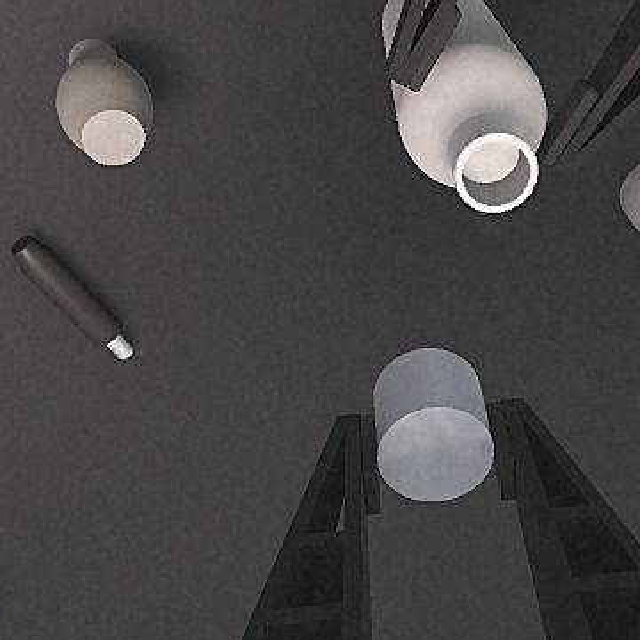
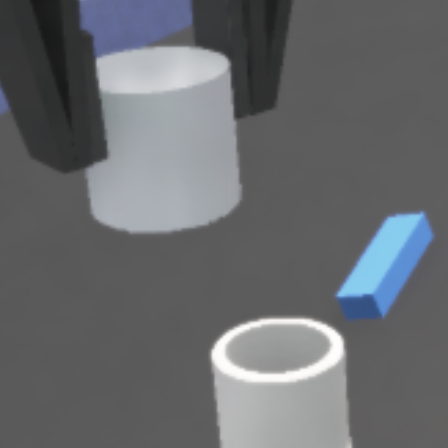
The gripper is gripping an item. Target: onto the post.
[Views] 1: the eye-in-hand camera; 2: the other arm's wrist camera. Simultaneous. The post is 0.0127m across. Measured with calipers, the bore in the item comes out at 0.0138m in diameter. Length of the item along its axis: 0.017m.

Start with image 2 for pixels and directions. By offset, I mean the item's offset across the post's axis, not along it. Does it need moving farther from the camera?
No.
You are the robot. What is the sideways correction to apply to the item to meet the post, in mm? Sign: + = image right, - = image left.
+10.3 mm
